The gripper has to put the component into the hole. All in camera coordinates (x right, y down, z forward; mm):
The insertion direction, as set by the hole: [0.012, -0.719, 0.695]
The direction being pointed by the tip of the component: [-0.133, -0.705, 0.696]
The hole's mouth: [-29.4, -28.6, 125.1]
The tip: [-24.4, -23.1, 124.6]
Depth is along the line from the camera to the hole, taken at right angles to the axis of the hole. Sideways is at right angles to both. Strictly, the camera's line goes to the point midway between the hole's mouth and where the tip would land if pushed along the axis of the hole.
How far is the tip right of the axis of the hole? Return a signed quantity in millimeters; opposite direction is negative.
6.0

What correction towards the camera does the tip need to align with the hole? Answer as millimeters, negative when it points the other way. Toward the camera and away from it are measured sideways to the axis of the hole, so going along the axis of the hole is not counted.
1.4

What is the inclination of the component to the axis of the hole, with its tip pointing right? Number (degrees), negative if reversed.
-8

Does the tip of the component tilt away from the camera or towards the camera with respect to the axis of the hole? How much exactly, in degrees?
4° away
